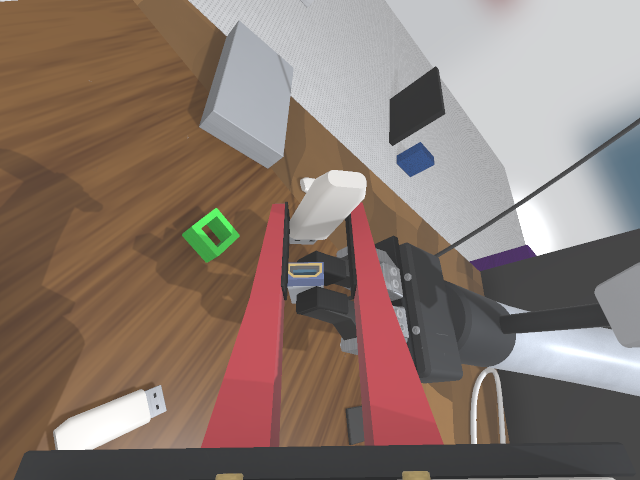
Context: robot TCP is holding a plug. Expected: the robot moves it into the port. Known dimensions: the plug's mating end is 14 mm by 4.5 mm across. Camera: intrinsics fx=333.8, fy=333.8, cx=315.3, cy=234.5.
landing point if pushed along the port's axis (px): [304, 264]
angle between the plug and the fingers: 79.2°
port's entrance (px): [304, 270]
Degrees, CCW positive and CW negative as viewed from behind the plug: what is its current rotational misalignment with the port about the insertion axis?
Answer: 6.2°
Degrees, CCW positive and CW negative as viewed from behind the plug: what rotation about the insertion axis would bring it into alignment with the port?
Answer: -6.2°
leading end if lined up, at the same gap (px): [301, 245]
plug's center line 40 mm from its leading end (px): [337, 191]
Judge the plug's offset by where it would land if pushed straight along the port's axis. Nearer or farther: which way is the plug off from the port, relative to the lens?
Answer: Farther
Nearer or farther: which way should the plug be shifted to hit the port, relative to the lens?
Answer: Nearer
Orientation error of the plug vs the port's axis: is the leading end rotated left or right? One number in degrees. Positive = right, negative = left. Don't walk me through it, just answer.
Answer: -18.9
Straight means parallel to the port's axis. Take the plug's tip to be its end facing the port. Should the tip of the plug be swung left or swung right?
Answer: It should be swung right.
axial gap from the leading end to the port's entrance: 26.2 mm
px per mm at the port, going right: 2.1
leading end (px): [301, 239]
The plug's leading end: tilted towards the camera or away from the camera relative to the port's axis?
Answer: away
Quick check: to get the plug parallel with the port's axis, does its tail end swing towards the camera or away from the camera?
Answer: away
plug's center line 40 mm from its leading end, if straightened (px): [294, 179]
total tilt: 20.1°
